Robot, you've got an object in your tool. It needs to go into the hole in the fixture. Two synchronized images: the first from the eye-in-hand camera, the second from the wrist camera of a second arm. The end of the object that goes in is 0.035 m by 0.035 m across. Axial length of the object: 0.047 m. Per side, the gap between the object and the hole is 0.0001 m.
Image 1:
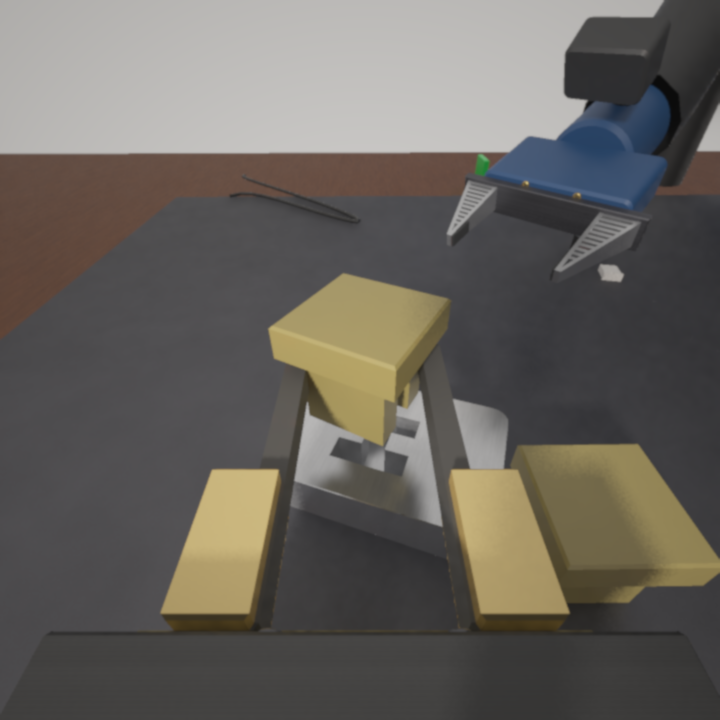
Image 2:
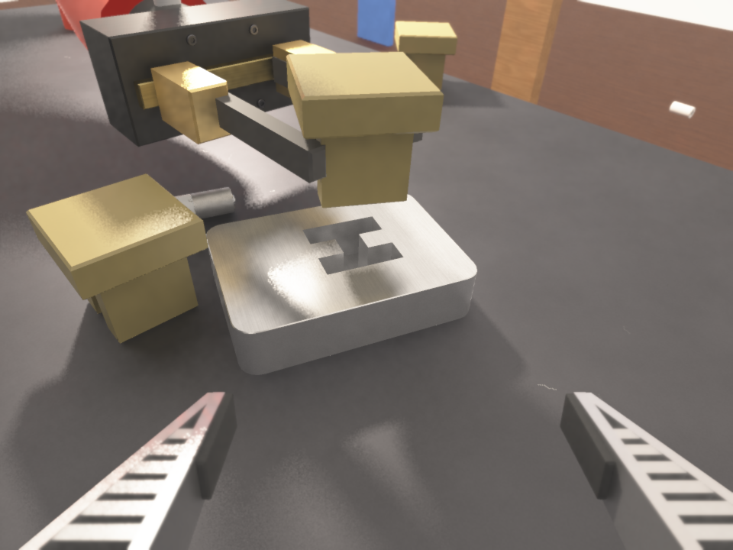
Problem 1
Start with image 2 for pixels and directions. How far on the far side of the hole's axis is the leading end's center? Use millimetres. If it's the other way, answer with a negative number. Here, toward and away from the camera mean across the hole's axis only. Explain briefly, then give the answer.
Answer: Image 2: leading end at [356, 184], hole at [351, 243]
Image 1: leading end at [365, 405], hole at [376, 437]
Let g be the gap along the axis, d the offset away from image 2's camera, and s the offset to the right in image 2
s ≈ 1.5 mm
In image 2 it looks 25.1 mm out along the axis: 0.82 g + 0.58 d = 25.1
In image 1 it looks 14.0 mm out along the axis: 0.66 g - 0.59 d + 0.48 s = 14.0
Solving: g = 26.0 mm, d = 6.6 mm
=> 6.6

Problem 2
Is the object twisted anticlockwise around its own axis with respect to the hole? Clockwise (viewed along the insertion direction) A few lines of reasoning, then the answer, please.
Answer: Across its leading end, its midline runs from [317, 187] to [393, 181]
Matched to the hole, that would run from [318, 190] to [391, 178]
So it's rolled about 10° clockwise
=> no

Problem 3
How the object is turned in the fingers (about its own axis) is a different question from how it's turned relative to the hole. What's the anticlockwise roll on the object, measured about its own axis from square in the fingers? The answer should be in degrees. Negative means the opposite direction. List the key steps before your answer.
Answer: Across its leading end, its midline runs from [317, 187] to [393, 181]
Square in the fingers, that would run from [325, 196] to [384, 173]
So it's rolled about 29° clockwise
=> -29
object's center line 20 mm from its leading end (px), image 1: [365, 369]
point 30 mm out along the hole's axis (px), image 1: [377, 392]
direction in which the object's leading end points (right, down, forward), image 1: [0.01, 0.78, 0.63]
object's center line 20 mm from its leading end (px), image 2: [357, 140]
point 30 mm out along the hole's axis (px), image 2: [352, 184]
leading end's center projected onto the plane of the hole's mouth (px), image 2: [354, 235]
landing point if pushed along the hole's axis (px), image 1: [365, 444]
